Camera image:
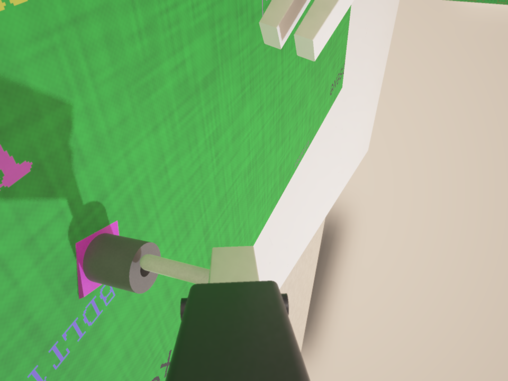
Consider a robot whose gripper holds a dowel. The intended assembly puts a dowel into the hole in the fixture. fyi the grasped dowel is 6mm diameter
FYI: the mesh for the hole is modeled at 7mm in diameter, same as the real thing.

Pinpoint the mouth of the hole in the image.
(145, 267)
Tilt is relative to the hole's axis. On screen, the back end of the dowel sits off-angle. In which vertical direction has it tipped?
Down
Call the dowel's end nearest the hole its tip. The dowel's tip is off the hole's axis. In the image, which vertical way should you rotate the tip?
Down
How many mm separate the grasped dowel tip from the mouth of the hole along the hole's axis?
1.4 mm
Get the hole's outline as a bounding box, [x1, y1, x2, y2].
[140, 258, 151, 276]
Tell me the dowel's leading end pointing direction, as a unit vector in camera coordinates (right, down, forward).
[-0.93, -0.17, 0.31]
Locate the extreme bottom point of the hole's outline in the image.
(143, 276)
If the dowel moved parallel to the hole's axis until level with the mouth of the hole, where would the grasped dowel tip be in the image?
(138, 259)
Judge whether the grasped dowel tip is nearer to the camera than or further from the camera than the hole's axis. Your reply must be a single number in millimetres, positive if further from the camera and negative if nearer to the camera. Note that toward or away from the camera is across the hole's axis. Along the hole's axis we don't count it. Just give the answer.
-6.3
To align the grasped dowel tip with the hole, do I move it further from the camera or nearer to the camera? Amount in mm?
6.3 mm further
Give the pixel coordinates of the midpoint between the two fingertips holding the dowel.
(233, 278)
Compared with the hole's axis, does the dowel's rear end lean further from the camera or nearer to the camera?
Further
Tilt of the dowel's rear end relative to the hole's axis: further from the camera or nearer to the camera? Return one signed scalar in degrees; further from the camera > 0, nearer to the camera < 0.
3.1
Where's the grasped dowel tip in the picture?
(141, 260)
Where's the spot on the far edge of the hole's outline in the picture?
(150, 268)
